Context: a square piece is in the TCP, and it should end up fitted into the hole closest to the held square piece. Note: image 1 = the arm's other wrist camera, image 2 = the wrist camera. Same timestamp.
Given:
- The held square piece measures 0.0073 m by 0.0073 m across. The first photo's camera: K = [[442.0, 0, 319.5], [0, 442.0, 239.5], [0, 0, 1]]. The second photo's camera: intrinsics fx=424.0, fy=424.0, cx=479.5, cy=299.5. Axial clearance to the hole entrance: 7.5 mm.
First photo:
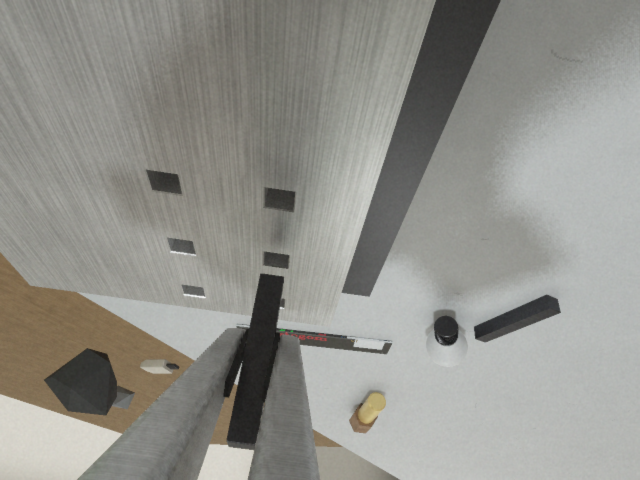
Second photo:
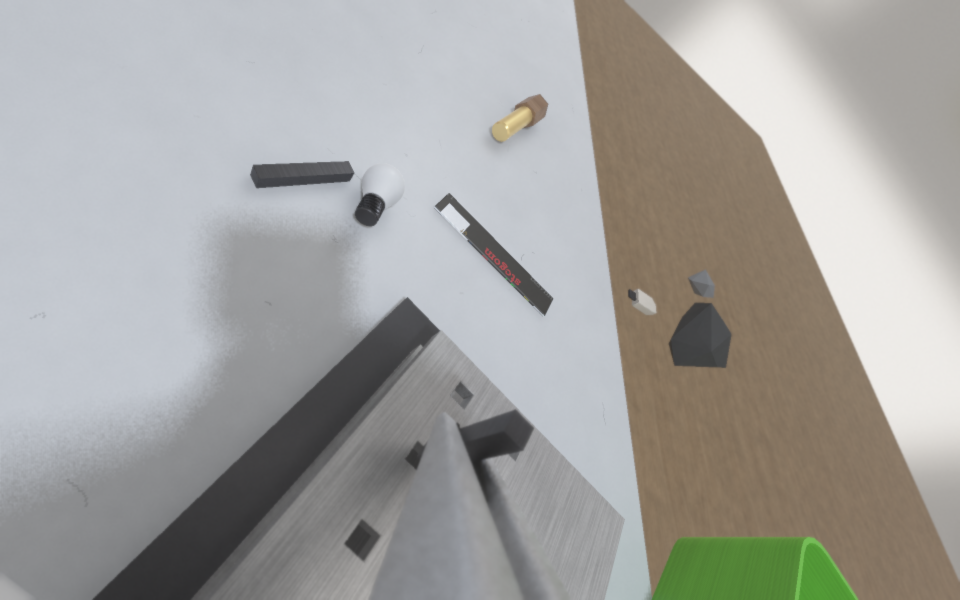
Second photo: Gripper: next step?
It's lined up and straight, so guide it straight in.
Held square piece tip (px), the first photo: (272, 280)
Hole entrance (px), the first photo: (275, 260)
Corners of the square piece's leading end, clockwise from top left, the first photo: (260, 272), (284, 276), (283, 287), (260, 284)
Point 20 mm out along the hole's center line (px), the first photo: (265, 317)
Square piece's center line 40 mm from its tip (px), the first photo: (247, 414)
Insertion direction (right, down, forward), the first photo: [0.10, -0.81, 0.57]
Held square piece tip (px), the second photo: (429, 455)
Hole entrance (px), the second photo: (420, 457)
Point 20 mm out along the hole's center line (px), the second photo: (449, 448)
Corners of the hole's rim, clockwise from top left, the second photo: (418, 440), (434, 455), (421, 474), (405, 459)
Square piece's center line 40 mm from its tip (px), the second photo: (502, 434)
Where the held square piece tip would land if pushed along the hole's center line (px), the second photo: (419, 457)
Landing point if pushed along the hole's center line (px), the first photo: (275, 259)
